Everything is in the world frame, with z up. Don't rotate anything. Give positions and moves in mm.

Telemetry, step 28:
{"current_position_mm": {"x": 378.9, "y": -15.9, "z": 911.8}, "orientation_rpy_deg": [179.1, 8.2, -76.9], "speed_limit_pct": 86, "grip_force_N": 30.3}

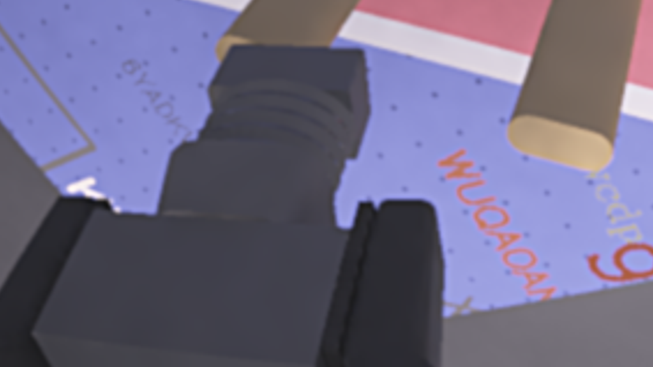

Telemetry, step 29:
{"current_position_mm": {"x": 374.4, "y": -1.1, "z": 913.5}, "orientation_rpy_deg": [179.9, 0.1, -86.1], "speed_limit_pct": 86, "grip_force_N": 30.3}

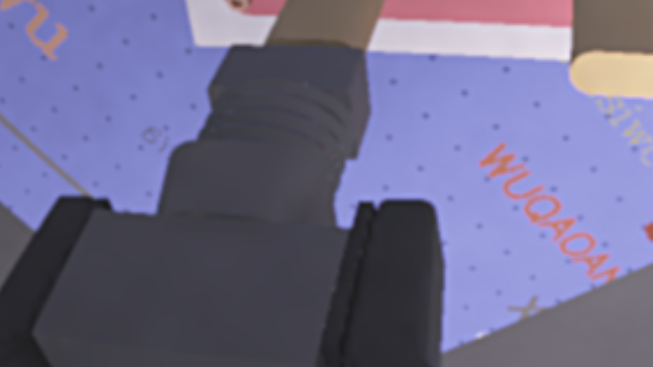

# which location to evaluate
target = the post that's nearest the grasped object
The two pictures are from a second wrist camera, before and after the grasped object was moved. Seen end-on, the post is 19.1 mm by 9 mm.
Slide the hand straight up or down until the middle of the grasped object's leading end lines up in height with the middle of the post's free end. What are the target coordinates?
{"x": 374.4, "y": -1.1, "z": 907.8}
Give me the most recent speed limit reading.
86%
